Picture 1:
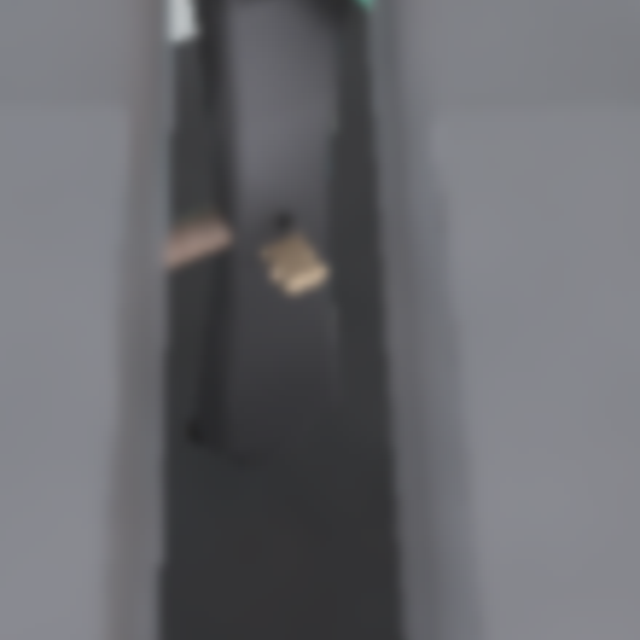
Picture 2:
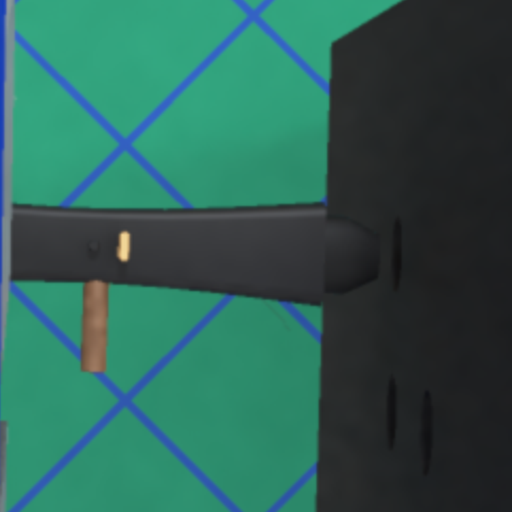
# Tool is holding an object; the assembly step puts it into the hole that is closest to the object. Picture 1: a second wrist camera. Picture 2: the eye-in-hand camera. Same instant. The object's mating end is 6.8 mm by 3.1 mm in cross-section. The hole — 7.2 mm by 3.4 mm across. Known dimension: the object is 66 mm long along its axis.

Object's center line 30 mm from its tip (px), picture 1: [270, 136]
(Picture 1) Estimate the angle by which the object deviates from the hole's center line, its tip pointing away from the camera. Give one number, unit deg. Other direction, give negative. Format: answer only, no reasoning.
-1
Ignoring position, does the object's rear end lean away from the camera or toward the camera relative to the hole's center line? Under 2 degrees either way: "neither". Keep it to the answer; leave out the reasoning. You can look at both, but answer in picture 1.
neither
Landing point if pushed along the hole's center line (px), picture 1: [268, 477]
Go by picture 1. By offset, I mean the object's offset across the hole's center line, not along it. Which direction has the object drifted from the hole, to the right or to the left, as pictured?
It has drifted to the right.
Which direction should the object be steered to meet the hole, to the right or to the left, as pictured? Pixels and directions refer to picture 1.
It should be steered to the left.
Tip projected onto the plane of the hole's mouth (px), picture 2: [411, 257]
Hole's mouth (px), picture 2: [396, 254]
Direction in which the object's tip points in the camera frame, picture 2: [1.00, 0.04, -0.04]
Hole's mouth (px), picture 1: [237, 415]
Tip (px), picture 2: [377, 256]
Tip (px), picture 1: [268, 452]
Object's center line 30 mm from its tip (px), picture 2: [35, 243]
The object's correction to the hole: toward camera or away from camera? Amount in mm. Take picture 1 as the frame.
Away from camera, 4.3 mm.
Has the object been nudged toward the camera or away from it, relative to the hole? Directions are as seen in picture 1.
Toward it
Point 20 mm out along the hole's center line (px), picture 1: [236, 224]
